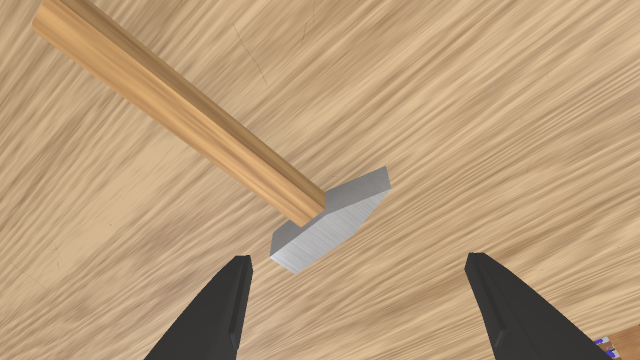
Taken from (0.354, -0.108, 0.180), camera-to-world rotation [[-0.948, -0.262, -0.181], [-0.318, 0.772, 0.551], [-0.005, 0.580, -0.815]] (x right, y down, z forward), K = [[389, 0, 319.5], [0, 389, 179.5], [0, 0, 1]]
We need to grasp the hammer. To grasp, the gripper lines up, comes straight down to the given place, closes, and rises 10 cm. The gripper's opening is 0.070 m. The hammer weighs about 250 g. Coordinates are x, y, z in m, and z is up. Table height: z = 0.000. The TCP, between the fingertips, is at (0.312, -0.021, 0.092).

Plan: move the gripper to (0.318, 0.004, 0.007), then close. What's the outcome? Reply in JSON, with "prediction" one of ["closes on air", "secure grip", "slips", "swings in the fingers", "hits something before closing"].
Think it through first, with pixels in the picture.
Open fingertips: (253, 172) and (383, 170)
Their height above the table: 0.007 m
Way in: a finger hits the hammer at (389, 190).
Answer: {"prediction": "hits something before closing"}

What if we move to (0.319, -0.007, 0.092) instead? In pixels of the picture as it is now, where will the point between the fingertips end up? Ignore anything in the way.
(323, 284)

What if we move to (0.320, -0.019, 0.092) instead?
(332, 260)
